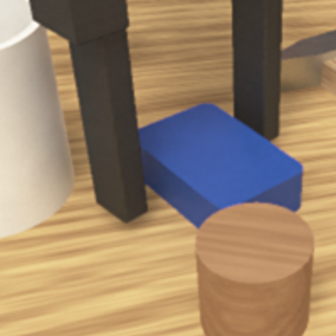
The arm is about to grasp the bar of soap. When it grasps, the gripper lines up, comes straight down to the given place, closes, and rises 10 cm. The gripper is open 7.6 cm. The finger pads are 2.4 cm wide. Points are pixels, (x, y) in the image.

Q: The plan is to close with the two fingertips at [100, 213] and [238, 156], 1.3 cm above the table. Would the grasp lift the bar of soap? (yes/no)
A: no
